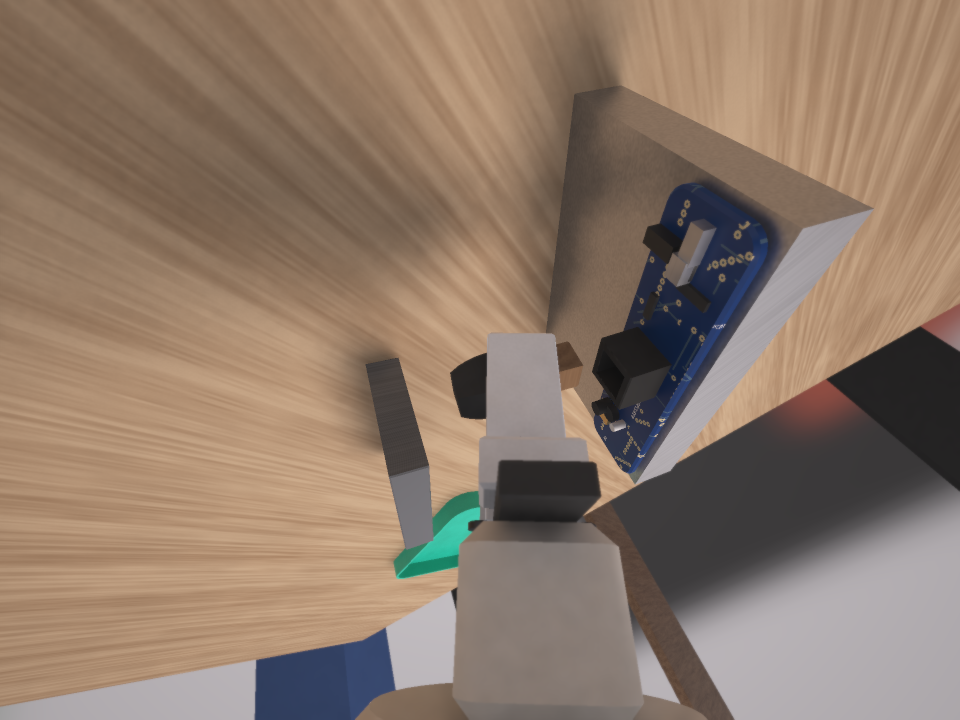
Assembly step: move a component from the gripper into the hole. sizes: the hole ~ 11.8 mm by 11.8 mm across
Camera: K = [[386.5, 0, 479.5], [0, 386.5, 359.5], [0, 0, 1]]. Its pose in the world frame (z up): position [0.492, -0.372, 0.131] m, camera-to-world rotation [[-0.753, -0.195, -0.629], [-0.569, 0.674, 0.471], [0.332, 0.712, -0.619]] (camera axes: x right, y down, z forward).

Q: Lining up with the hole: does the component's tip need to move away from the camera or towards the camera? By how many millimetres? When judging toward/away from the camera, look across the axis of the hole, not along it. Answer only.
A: 1.2 mm away
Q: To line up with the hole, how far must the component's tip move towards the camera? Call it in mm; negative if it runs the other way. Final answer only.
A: -1.2
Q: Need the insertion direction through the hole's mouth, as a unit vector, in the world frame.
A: [-0.77, -0.64, 0.00]
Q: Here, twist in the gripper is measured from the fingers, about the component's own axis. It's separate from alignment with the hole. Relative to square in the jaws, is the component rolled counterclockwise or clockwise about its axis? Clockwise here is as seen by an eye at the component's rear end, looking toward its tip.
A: counterclockwise
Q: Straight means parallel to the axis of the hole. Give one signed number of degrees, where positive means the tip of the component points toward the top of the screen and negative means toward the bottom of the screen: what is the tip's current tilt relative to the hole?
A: -3
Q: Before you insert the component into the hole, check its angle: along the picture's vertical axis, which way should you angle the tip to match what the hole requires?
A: Up
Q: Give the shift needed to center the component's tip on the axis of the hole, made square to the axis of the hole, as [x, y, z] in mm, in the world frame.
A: [-3.0, 3.6, 5.0]
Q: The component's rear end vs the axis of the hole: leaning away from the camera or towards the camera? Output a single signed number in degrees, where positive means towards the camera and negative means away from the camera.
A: -2
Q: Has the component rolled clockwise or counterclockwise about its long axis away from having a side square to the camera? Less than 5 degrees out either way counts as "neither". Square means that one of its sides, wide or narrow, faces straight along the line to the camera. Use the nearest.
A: counterclockwise
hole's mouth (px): (609, 374)
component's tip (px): (573, 363)
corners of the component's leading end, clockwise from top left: (569, 342), (583, 365), (578, 384), (565, 362)
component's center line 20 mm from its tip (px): (513, 379)
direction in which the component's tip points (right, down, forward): [0.96, -0.24, 0.15]
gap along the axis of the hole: 10.7 mm
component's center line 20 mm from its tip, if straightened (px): (514, 382)
